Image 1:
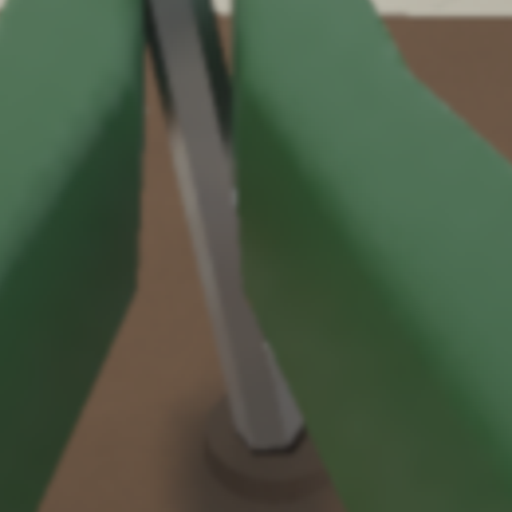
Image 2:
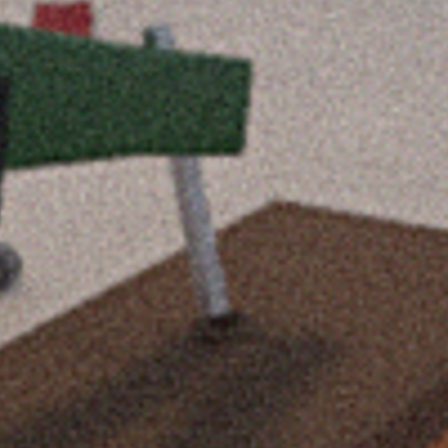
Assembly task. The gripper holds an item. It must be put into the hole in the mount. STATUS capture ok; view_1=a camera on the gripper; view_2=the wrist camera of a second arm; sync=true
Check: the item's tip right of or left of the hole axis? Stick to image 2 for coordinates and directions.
left
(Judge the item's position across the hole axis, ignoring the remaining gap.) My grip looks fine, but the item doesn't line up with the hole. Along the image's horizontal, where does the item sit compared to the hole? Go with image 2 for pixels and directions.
To the left of it.
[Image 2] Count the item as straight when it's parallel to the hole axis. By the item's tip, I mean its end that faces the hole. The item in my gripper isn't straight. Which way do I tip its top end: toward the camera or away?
Toward the camera.
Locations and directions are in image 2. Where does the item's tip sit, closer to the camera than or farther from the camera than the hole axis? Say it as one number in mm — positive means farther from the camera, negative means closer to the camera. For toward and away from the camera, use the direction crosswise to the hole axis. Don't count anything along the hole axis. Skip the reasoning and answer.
-1.7
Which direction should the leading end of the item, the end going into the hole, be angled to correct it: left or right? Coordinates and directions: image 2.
left
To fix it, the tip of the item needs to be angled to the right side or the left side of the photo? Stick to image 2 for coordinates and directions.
It needs to be angled to the left side.
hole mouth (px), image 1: (272,429)
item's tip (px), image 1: (270,429)
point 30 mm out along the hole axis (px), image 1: (277,75)
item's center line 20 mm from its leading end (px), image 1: (219,200)
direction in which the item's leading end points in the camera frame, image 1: [0.20, 0.88, 0.44]
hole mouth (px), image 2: (224,321)
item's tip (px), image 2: (214,312)
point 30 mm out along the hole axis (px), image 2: (216,122)
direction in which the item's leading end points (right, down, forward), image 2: [0.17, 0.93, 0.33]
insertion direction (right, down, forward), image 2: [0.02, 0.91, 0.41]
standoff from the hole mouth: 2.2 mm
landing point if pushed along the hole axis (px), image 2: (215,326)
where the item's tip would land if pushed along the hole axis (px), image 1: (270,453)
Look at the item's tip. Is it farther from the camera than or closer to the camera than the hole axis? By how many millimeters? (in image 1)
2.2 mm closer
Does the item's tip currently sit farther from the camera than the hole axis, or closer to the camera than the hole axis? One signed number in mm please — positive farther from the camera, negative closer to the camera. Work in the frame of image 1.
-2.2
